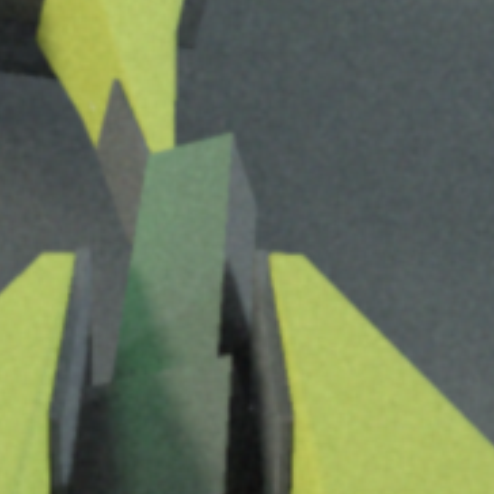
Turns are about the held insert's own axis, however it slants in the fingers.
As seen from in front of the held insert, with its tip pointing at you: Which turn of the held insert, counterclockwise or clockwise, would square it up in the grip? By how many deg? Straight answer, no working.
counterclockwise, 18°
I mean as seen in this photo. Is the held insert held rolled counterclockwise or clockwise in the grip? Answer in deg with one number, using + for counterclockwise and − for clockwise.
+18
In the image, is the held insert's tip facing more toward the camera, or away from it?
away
